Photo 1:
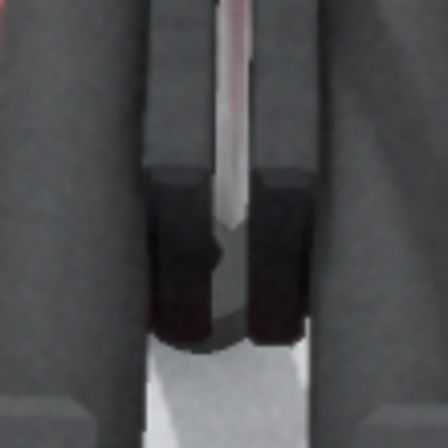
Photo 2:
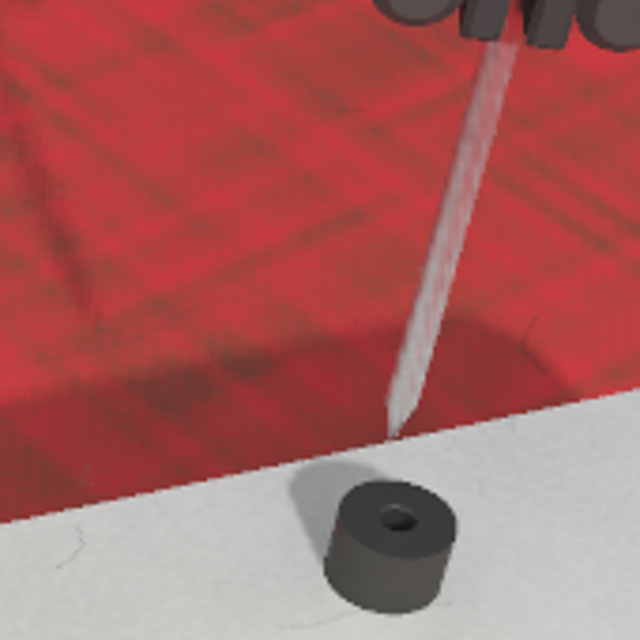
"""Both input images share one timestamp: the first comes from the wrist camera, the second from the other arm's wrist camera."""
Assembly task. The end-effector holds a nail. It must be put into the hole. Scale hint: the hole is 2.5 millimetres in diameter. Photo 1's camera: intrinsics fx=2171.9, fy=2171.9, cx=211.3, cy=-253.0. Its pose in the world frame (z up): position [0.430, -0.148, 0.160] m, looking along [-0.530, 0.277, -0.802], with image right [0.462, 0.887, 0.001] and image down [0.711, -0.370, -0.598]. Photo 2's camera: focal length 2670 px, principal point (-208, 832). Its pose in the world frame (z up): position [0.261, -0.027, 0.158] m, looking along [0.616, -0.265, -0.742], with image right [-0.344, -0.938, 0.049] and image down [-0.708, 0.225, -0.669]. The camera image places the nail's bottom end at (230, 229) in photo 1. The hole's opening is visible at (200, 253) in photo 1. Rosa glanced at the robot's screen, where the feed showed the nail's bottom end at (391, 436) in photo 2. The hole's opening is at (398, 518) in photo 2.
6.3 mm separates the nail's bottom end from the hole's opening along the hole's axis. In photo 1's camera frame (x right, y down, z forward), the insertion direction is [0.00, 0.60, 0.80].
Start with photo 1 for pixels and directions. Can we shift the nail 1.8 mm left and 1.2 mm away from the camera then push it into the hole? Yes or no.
Yes. It's already straight, so go ahead.
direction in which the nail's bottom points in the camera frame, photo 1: [0.00, 0.60, 0.80]
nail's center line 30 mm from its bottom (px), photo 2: (496, 59)
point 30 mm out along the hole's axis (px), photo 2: (501, 160)
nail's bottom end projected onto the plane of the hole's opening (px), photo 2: (372, 504)
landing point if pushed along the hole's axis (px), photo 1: (229, 272)
